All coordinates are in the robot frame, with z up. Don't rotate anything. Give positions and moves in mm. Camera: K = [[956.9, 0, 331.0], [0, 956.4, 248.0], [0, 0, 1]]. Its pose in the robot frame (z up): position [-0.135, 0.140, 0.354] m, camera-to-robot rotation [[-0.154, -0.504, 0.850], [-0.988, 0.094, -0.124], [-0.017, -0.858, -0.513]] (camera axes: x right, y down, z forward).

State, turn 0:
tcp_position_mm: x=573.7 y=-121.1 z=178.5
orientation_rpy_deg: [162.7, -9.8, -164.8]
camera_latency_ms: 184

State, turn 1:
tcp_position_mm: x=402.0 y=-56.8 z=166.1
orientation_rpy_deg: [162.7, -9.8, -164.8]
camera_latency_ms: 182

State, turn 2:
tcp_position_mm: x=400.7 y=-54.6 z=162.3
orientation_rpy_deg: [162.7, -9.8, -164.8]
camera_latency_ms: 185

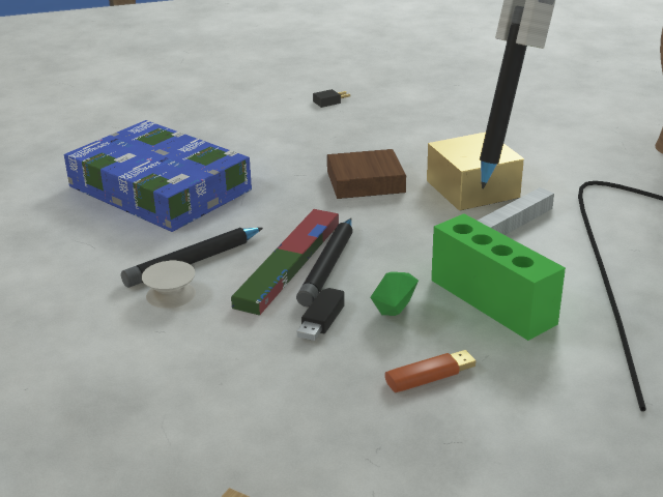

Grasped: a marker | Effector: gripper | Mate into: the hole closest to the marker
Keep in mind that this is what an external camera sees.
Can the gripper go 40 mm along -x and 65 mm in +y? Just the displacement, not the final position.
x=-40.0 y=65.0 z=0.0

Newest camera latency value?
185 ms
